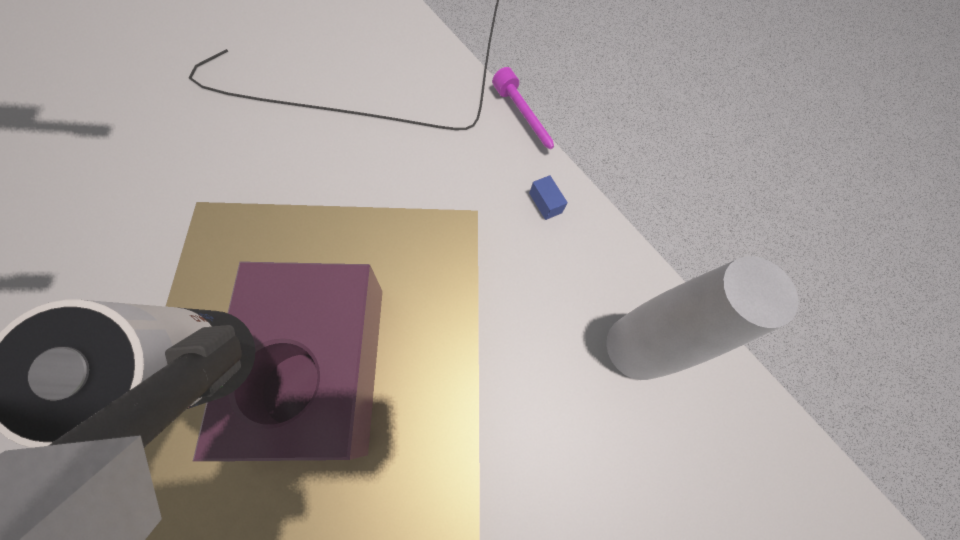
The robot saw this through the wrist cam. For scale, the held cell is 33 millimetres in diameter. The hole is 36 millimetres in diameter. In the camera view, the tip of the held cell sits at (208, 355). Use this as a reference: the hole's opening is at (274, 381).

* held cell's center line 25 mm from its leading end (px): (165, 360)
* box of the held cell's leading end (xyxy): [160, 310, 255, 400]
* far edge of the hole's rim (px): (237, 370)
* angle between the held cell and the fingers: 20°
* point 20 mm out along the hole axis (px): (255, 376)
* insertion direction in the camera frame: [-0.07, 0.37, 0.92]
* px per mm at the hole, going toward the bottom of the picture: 2.4
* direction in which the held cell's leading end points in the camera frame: [-0.12, 0.14, 0.98]
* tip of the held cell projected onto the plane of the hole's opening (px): (251, 369)
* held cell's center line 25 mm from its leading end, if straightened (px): (165, 340)

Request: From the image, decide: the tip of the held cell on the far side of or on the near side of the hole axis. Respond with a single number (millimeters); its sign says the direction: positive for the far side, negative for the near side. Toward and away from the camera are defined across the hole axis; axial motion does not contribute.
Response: 12.2

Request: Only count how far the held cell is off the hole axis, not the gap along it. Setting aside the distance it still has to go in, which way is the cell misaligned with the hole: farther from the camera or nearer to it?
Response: Farther

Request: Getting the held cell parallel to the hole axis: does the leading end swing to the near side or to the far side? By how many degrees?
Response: 7° to the near side

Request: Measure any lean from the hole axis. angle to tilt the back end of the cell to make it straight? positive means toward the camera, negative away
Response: -7°

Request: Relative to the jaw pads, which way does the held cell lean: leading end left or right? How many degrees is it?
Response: 1° left

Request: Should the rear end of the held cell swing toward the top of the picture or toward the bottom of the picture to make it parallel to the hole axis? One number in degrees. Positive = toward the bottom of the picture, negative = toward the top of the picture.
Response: -12

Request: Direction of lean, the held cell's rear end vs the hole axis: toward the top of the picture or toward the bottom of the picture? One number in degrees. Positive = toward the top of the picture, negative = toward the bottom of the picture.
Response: -12
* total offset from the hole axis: 12.4 mm
